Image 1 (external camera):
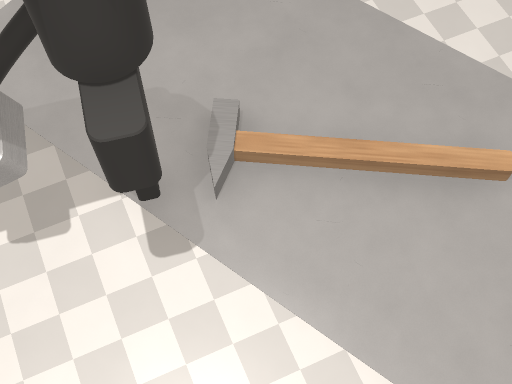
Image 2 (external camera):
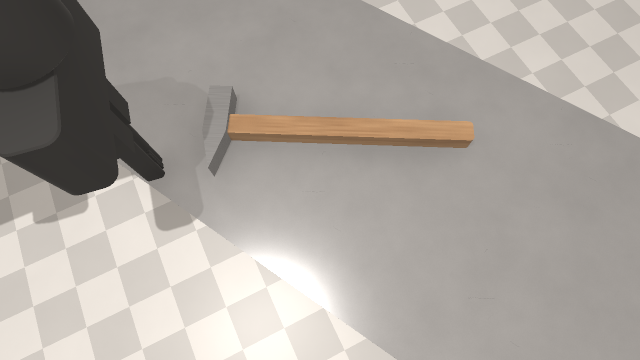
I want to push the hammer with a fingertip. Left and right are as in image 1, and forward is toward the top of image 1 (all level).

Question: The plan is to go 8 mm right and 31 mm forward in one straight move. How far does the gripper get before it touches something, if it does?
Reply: All the way
